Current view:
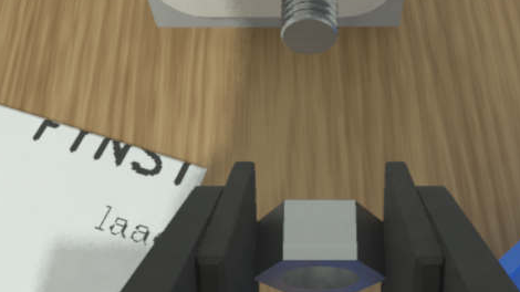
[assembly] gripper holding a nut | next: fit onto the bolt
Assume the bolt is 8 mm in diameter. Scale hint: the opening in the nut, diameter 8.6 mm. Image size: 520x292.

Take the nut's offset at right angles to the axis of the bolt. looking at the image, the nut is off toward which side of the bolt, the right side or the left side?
the right side
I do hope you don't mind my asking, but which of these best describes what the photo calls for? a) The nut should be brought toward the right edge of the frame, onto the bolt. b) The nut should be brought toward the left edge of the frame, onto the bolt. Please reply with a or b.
b
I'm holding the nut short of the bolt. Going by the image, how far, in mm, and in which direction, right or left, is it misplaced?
1.4 mm, right
